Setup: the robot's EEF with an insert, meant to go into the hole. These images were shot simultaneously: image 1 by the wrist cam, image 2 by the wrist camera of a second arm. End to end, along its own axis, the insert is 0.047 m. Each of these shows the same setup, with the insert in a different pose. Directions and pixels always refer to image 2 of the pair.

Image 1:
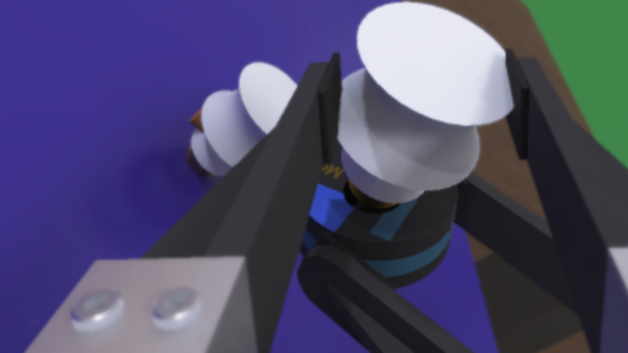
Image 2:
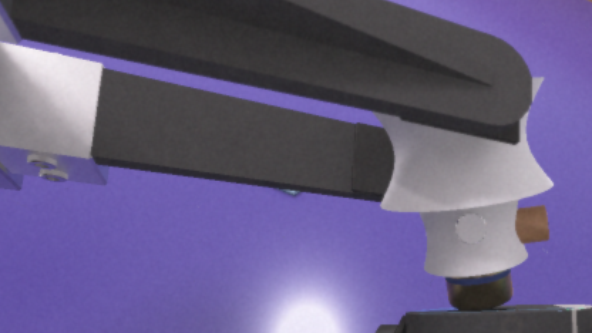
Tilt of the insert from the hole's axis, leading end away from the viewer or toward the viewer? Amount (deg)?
Away, 18 degrees
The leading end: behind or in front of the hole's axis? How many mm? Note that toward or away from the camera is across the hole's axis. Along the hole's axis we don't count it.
0 mm
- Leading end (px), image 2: (481, 299)

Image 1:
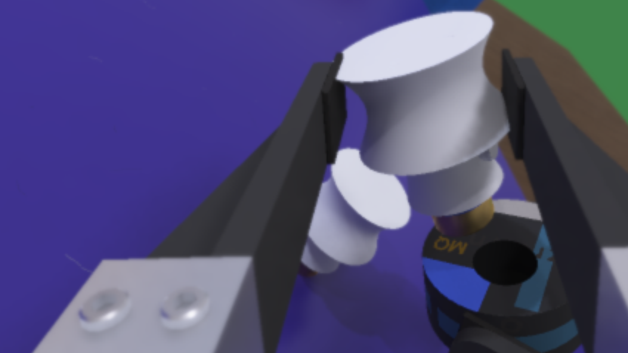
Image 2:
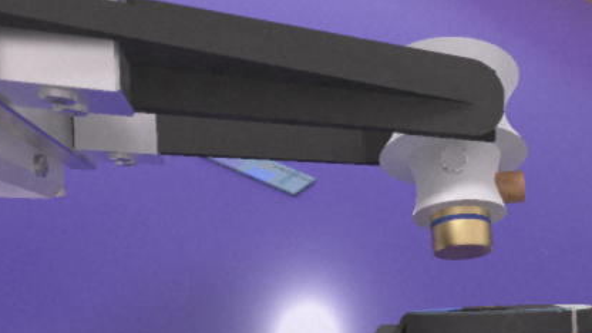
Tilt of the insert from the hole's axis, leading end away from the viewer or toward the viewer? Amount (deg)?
Toward, 12 degrees
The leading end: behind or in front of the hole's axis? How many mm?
Behind, 9 mm
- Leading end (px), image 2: (463, 252)

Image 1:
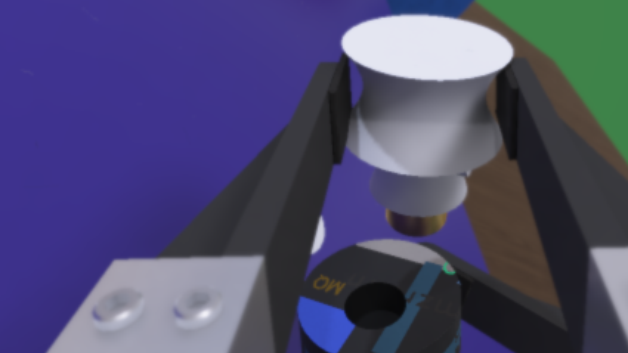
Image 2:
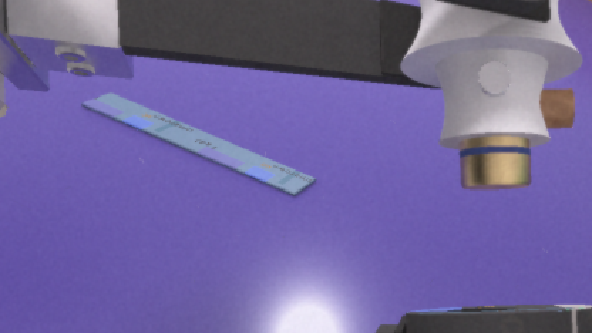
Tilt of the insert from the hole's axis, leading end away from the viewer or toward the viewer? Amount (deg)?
Away, 5 degrees
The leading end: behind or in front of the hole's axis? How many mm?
In front, 11 mm
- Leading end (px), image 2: (496, 187)

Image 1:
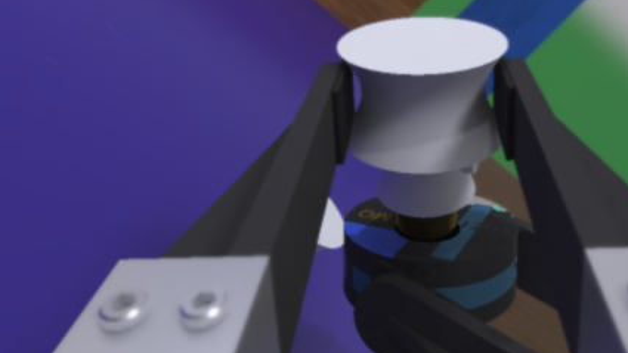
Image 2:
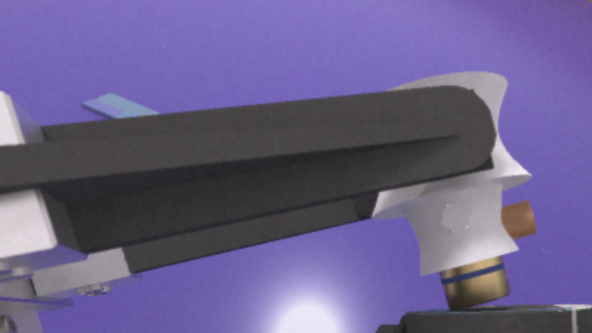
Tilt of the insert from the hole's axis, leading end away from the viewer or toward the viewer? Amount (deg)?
Away, 3 degrees
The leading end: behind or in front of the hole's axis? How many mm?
0 mm
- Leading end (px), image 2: (480, 301)
